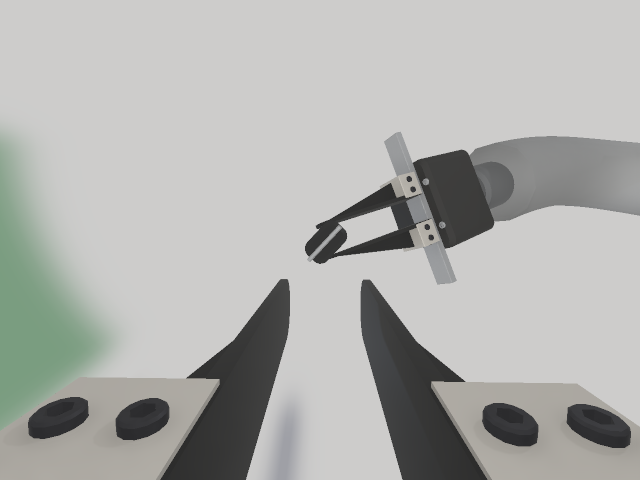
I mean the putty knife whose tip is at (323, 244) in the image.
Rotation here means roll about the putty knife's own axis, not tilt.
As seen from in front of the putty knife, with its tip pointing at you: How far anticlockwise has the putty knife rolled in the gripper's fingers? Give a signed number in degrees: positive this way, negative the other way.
27
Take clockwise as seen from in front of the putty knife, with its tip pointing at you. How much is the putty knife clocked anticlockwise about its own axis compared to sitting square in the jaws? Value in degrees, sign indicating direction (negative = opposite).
27
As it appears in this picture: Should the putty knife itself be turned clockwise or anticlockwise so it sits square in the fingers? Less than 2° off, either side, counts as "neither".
Clockwise
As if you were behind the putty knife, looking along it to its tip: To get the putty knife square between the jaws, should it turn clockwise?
No
